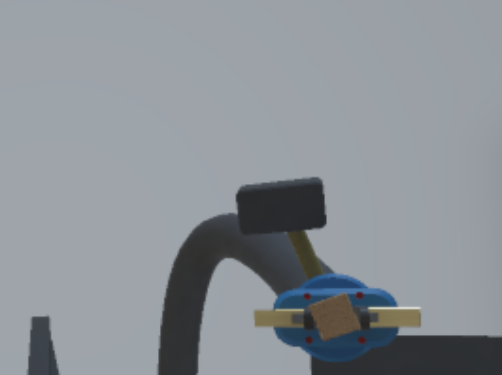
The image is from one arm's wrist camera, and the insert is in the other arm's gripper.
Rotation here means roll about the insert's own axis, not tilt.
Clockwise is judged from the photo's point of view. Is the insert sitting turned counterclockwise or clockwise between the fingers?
counterclockwise

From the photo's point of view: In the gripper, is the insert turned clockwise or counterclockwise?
counterclockwise

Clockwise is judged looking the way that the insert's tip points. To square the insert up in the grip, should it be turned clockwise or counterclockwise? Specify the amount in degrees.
counterclockwise, 20°

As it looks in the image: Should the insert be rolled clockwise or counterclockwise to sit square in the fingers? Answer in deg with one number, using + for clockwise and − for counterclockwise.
20
